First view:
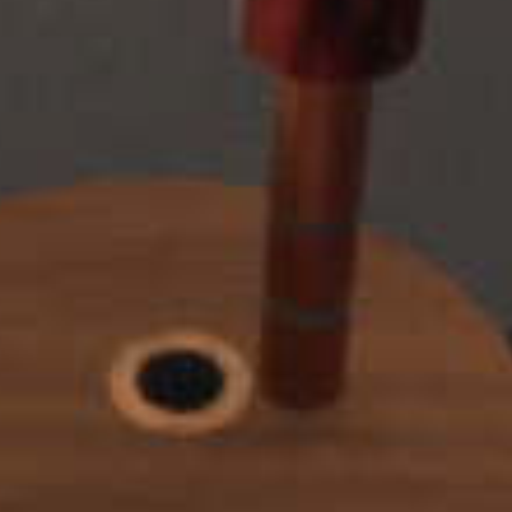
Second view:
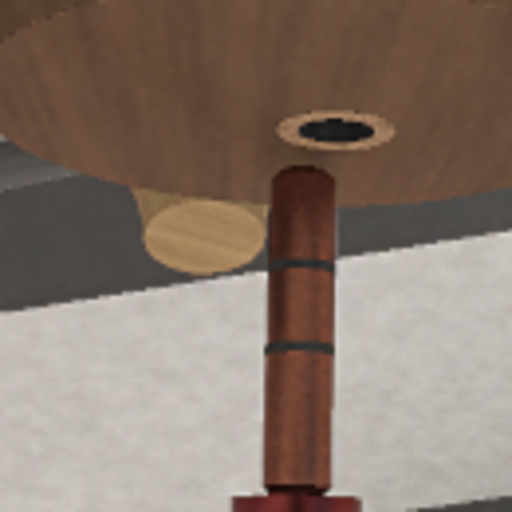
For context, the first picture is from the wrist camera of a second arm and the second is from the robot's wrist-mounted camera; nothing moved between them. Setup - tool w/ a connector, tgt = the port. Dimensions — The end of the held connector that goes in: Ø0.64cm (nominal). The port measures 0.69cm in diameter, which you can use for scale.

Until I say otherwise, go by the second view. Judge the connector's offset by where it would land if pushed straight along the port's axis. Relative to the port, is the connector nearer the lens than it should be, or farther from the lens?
Farther

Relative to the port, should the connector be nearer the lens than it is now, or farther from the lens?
Nearer

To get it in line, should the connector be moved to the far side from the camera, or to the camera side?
To the camera side, 8 mm.

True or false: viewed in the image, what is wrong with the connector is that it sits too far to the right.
False

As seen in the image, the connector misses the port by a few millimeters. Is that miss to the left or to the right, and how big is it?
To the left, 3 mm
